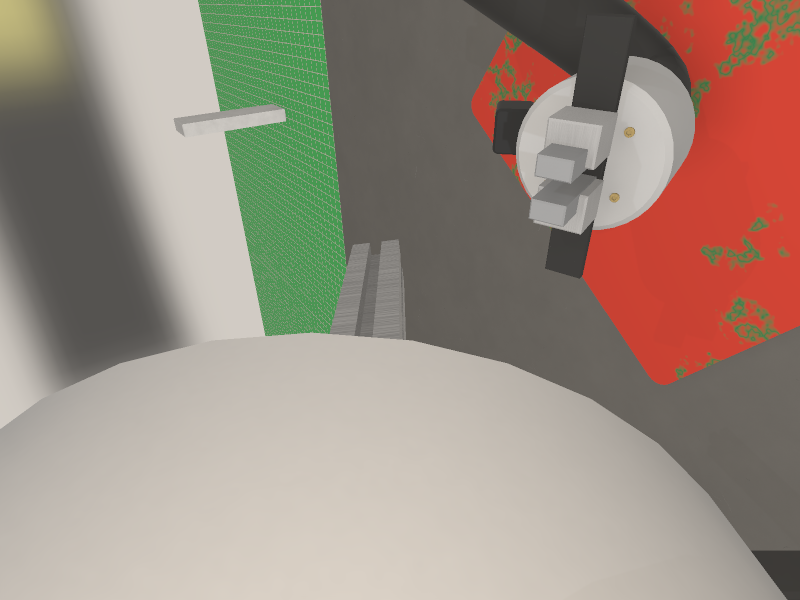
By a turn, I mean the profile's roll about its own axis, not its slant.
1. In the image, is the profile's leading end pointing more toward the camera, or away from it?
away
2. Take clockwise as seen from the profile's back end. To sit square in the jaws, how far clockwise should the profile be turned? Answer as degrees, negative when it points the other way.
7
